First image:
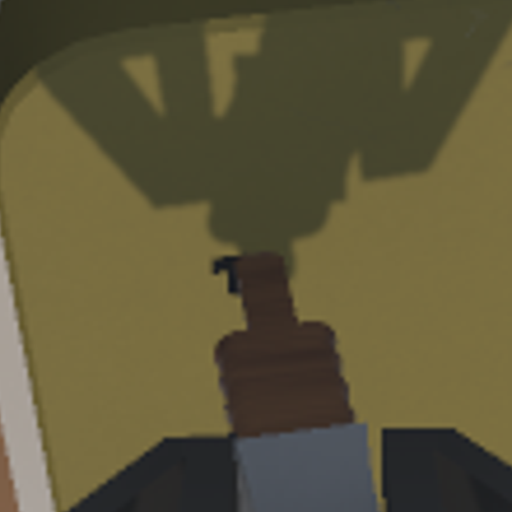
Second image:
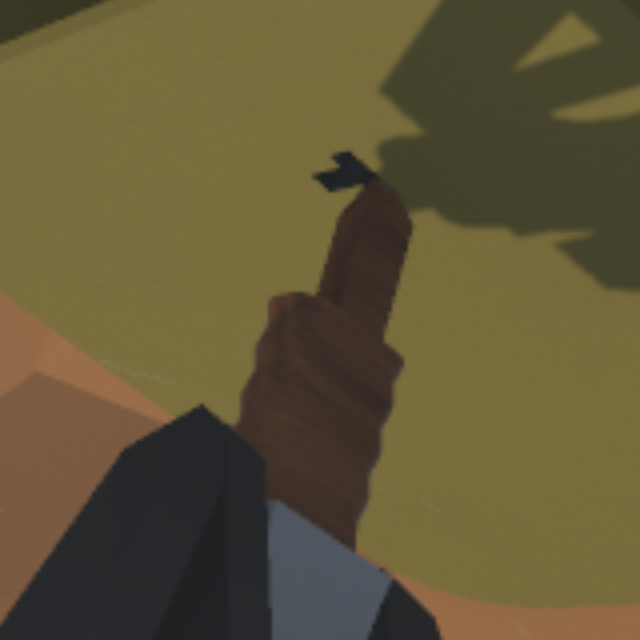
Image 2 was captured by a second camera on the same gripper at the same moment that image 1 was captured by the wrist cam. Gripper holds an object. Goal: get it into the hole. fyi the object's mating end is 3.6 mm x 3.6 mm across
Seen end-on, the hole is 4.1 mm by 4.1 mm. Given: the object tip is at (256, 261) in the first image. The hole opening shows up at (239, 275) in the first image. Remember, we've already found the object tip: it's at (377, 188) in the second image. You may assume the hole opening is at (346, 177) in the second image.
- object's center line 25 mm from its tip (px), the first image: (308, 501)
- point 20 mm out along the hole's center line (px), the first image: (268, 467)
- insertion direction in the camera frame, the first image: [-0.11, -0.74, 0.66]
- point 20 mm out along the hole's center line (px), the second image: (241, 484)
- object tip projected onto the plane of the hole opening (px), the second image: (378, 185)
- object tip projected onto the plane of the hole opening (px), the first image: (256, 259)
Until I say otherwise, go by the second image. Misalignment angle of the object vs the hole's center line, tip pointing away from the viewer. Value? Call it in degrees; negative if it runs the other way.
-0.5
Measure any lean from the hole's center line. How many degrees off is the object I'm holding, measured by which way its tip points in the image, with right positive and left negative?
-2.3°
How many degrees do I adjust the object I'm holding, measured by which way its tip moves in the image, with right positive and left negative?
2.3°
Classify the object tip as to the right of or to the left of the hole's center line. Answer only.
right
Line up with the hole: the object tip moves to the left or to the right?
left
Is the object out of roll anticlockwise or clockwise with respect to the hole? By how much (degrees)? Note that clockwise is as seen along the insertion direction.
Hard to tell from this view: somewhere between 21.0 degrees clockwise and 6.0 degrees anticlockwise. A closer look or another angle would help.
